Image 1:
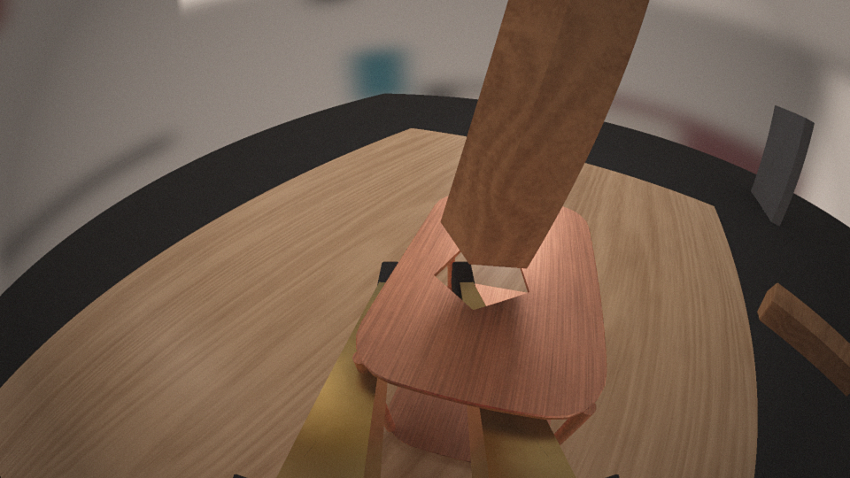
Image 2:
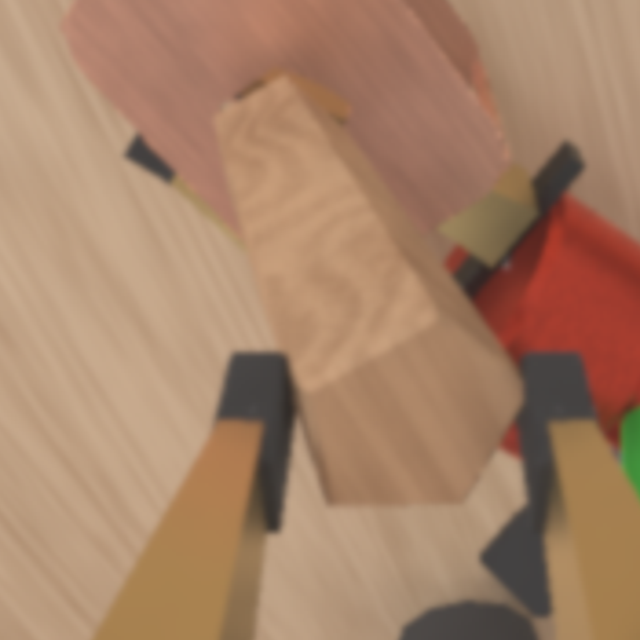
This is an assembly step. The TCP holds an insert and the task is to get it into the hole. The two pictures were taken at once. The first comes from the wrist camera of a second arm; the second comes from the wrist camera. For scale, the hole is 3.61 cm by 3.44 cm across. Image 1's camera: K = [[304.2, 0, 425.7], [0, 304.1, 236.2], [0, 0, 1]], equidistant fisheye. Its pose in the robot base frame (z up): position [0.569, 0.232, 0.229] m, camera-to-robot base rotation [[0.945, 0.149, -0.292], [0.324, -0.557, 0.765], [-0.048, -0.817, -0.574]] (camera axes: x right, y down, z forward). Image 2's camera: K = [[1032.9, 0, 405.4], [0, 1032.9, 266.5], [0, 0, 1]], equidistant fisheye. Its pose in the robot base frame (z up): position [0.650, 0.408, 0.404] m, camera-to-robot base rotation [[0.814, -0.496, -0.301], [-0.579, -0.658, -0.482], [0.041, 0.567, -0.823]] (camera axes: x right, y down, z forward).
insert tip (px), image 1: (487, 239)
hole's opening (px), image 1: (483, 273)
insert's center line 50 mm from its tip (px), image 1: (542, 107)
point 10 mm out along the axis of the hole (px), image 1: (485, 252)
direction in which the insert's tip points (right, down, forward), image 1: [-0.22, 0.75, 0.62]
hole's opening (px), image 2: (286, 125)
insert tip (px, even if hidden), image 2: (275, 141)
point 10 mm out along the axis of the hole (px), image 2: (283, 142)
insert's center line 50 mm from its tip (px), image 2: (307, 207)
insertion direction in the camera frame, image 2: [-0.04, -0.57, 0.82]
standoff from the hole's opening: 13.6 mm
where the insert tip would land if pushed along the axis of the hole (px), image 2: (278, 118)
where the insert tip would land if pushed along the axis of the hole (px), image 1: (484, 268)
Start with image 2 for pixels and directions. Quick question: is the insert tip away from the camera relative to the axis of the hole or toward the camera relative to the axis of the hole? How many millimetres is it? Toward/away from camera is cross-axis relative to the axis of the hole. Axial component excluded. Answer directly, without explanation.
toward, 1.9 mm
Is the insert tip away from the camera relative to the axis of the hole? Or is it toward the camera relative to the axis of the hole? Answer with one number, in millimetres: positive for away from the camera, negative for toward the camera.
-1.9
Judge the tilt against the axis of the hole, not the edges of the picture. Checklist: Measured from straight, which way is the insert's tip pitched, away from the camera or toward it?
The tip is pitched 12.3° away from the camera.
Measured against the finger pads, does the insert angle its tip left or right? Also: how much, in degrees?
left, 14.7 degrees
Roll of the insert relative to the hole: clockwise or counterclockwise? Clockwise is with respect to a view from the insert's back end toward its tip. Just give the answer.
clockwise
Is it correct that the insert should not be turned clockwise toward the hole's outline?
Yes
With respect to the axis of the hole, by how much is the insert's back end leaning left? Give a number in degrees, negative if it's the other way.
-10.4
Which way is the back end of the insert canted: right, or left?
It's canted right.
